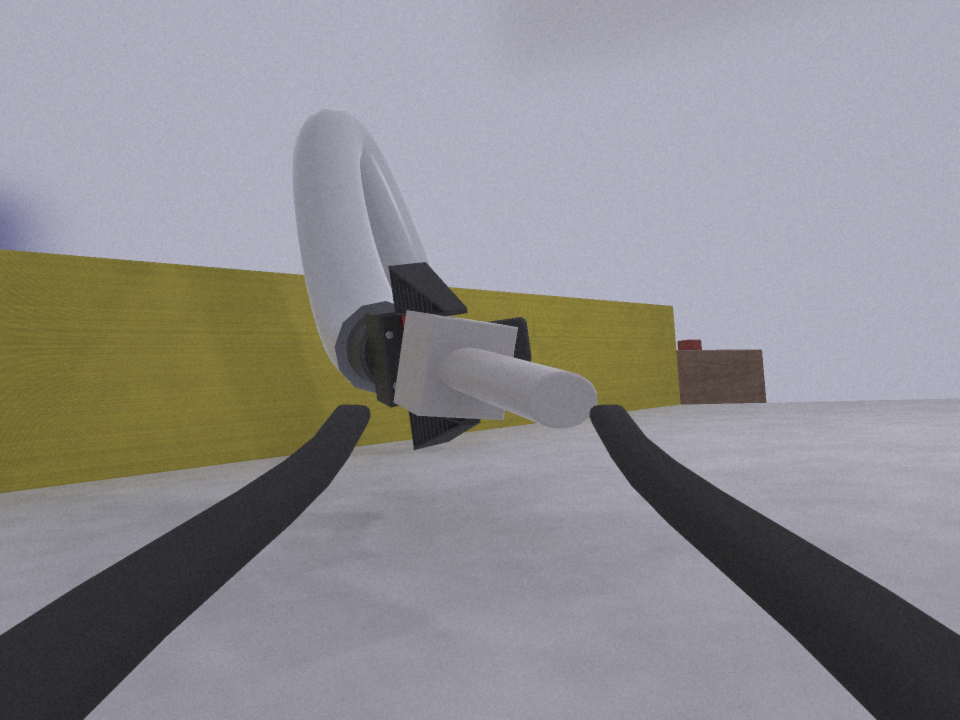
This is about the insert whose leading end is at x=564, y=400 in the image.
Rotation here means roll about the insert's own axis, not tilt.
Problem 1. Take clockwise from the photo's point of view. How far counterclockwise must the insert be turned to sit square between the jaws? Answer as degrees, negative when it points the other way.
16
